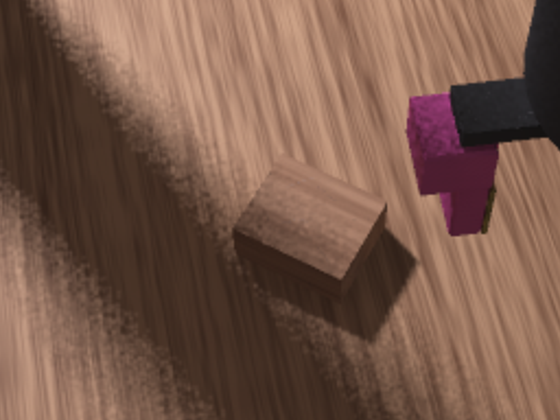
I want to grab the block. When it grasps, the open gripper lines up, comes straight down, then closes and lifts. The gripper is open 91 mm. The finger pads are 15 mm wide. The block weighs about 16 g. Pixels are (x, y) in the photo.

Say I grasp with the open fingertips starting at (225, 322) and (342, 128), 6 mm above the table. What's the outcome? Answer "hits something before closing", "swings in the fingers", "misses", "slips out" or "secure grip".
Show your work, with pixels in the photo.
Way in: clear.
The fingers overlap it by 12 mm from their tips.
Width at the pads: 35 mm
Once gripped, the pads press on it head-on.
Weight: about 16 g
Center of mass: (310, 227), 10 mm horizontally from the middle of where it's gripped
The pads can hold that.
Answer: secure grip
